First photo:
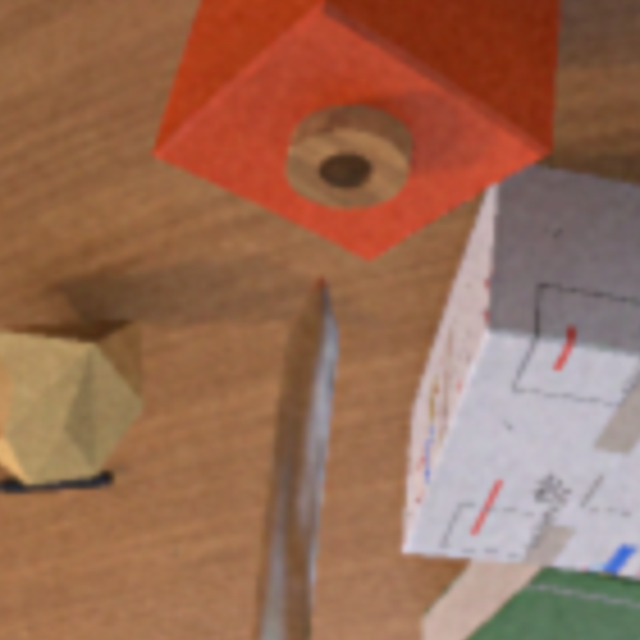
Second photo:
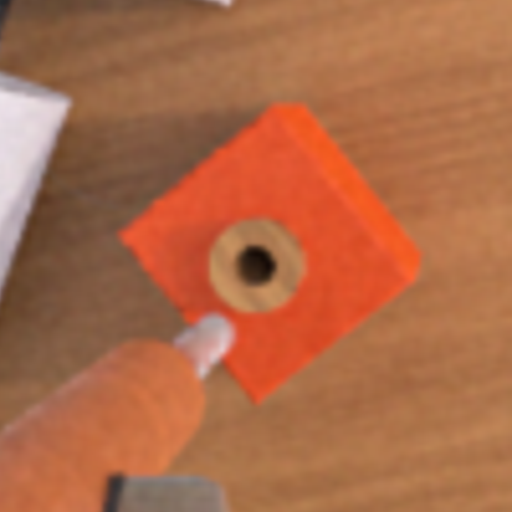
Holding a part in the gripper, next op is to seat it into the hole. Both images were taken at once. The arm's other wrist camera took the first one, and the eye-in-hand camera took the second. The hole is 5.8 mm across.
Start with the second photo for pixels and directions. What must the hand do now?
Shift the part 0.08 cm right and 0.48 cm toward the top of the picture. Then guide it straight in.
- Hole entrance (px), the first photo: [346, 171]
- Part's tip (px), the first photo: [321, 279]
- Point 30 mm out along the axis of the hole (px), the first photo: [312, 403]
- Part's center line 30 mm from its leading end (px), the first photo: [286, 566]
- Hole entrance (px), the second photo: [254, 266]
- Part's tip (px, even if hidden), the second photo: [224, 325]
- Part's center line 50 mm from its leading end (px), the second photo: [120, 423]
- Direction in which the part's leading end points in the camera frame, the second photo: [0.00, -0.27, 0.96]
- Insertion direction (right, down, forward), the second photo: [0.00, -0.27, 0.96]
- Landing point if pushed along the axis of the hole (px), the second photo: [249, 302]
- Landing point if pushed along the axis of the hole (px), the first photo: [344, 140]

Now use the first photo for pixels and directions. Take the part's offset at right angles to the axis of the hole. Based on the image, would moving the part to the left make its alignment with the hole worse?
Yes
